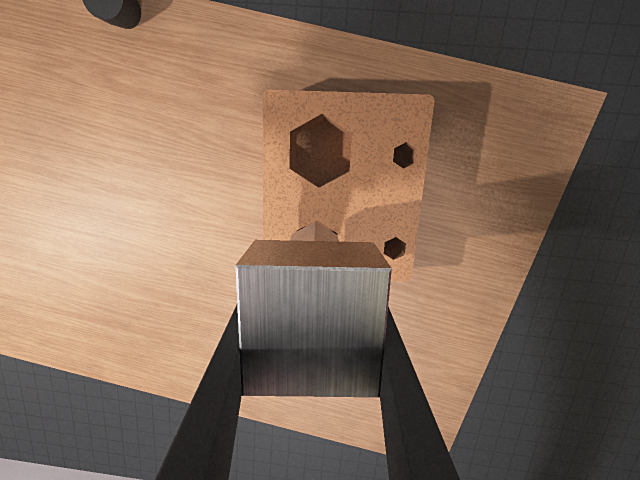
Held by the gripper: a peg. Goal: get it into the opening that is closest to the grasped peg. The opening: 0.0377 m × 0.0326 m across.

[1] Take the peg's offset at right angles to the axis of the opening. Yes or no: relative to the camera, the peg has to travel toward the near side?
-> No

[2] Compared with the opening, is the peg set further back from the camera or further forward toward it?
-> Further forward

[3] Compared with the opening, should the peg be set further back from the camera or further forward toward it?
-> Further back

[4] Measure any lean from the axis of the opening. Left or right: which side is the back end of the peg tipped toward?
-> Right

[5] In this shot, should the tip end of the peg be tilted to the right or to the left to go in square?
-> It should be tilted to the right.

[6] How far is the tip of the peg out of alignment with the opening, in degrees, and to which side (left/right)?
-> 5.2 degrees, left
